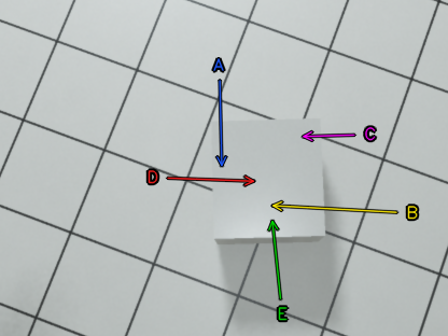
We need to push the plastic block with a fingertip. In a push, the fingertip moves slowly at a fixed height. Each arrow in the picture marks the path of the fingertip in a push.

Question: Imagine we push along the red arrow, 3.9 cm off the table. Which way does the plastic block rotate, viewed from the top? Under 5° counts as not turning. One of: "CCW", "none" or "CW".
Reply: none
